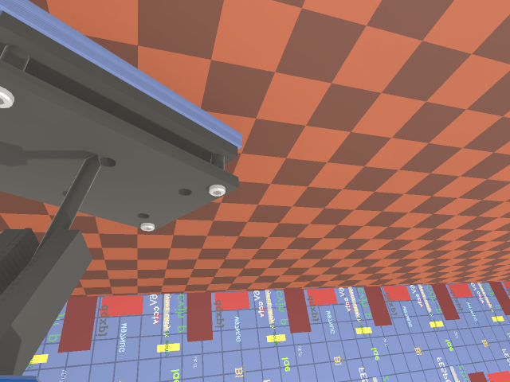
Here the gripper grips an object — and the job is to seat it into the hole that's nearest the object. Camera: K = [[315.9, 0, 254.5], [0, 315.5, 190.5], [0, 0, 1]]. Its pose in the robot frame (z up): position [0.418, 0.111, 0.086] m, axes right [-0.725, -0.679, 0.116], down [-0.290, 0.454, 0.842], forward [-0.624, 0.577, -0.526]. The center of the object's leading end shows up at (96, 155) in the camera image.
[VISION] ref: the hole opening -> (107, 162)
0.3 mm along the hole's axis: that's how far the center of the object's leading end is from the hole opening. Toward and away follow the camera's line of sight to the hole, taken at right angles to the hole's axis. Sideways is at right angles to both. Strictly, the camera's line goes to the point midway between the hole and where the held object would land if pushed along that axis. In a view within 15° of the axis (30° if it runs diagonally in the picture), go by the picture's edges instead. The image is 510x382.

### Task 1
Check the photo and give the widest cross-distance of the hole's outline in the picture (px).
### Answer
19 px
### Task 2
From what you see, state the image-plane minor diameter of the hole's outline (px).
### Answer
9 px
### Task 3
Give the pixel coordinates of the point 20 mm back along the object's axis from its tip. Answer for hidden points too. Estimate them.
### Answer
(64, 217)
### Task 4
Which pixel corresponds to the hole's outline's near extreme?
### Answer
(108, 157)
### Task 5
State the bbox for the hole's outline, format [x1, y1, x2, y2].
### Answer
[97, 157, 116, 166]
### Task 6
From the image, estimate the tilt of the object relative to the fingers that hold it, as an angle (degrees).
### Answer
30°
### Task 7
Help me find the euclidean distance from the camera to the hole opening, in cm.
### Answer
10.7 cm
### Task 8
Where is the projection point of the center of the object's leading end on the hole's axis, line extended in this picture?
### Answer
(107, 163)
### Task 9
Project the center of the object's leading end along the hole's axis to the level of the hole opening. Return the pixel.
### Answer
(97, 154)
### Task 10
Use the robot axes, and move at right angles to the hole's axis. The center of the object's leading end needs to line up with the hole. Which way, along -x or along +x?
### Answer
-x
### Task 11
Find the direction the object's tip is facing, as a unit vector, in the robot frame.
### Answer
[-0.17, -0.27, -0.95]
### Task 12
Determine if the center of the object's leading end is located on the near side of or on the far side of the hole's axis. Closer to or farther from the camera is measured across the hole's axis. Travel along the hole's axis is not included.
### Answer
Near side
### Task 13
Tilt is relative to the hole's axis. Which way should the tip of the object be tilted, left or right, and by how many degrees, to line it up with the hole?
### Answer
Left, 12 degrees
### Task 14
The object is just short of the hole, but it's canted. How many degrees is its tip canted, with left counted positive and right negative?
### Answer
-12°
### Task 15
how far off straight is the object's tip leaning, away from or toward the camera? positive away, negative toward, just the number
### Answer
-7°
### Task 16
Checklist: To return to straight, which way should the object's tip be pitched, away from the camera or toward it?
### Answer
The tip should be pitched 7° away from the camera.
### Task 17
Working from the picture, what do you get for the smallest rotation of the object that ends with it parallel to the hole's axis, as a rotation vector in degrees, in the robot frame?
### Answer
[10, -10, 1]
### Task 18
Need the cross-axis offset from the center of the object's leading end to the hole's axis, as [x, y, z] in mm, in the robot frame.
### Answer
[-3.7, 1.9, -0.2]
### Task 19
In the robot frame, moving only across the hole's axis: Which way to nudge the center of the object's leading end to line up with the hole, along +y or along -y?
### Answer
+y
